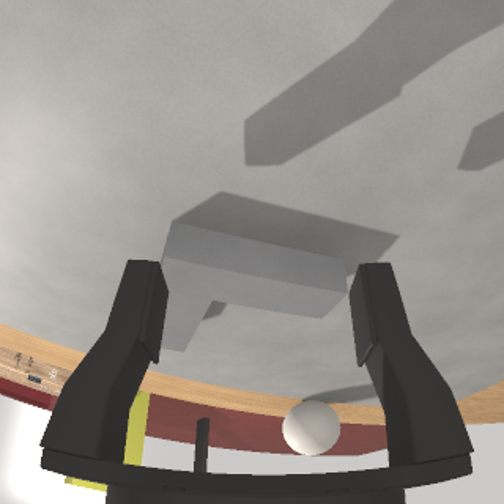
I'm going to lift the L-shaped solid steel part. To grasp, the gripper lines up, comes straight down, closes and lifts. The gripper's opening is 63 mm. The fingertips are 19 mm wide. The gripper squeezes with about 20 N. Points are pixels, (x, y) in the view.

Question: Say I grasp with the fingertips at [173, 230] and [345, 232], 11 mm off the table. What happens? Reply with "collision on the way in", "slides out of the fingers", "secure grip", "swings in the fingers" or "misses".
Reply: collision on the way in
